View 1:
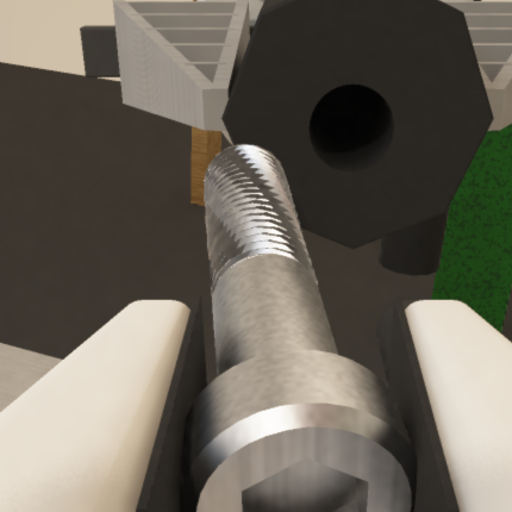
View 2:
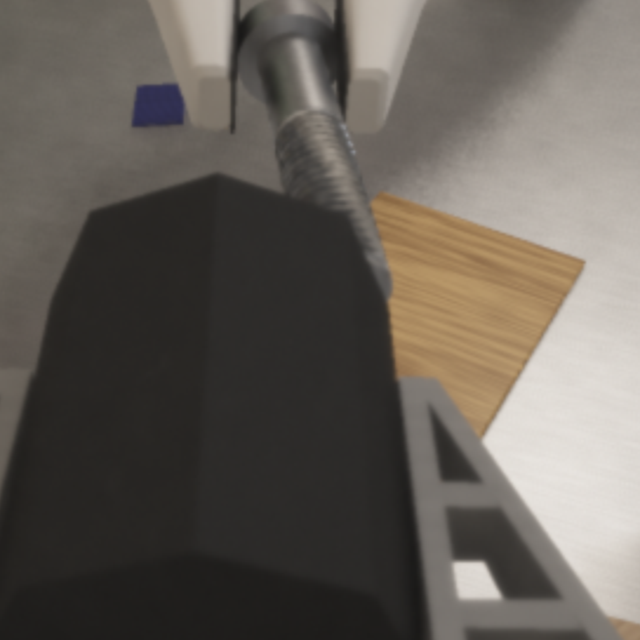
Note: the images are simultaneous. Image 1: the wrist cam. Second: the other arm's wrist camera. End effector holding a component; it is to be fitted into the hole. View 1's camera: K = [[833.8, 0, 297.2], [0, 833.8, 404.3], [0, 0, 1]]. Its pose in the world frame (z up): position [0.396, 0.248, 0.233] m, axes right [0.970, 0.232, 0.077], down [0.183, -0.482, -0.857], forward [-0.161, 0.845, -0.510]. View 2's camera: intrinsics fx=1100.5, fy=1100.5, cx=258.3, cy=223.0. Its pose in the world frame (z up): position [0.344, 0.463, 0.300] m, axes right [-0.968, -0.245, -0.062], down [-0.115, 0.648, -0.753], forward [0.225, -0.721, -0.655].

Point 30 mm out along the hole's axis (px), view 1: [365, 182]
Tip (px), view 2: [350, 292]
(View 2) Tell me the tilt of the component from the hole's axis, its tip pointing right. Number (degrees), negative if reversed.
7
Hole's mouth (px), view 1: [351, 129]
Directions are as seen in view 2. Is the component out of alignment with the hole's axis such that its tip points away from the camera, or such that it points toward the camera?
Toward
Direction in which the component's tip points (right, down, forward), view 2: [0.10, 0.60, -0.79]
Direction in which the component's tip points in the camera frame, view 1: [-0.12, -0.57, 0.82]
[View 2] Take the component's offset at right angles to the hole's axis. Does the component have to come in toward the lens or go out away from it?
in
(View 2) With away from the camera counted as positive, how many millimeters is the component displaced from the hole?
6.5 mm
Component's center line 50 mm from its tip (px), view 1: [278, 368]
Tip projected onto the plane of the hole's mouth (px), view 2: [353, 343]
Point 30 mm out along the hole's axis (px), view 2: [235, 154]
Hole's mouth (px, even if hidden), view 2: [227, 308]
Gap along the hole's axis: 8.7 mm
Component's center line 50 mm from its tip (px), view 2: [299, 97]
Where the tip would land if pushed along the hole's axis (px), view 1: [247, 168]
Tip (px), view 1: [244, 183]
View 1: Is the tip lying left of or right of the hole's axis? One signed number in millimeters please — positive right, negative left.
-15.7
